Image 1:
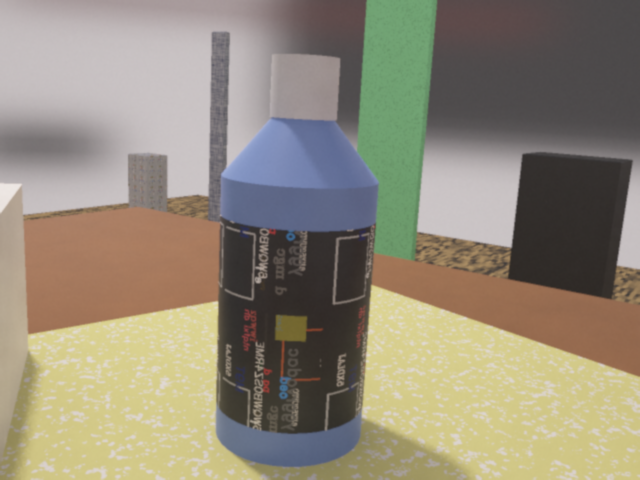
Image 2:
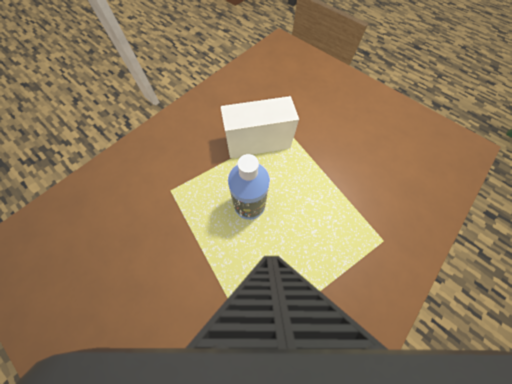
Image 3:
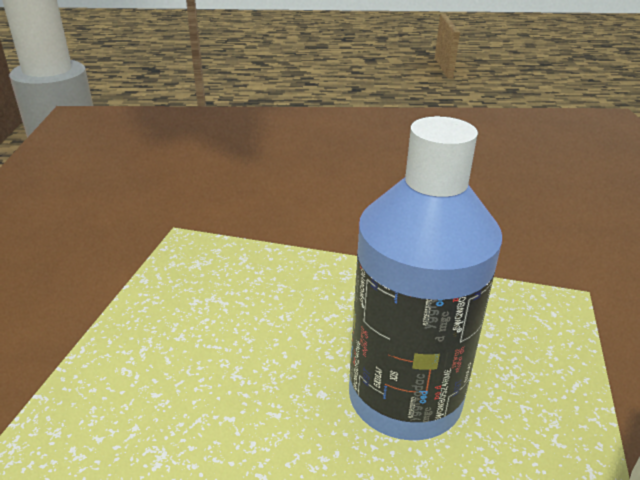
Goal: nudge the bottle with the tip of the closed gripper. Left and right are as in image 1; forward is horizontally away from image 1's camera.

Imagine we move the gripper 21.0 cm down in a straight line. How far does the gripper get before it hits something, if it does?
All the way
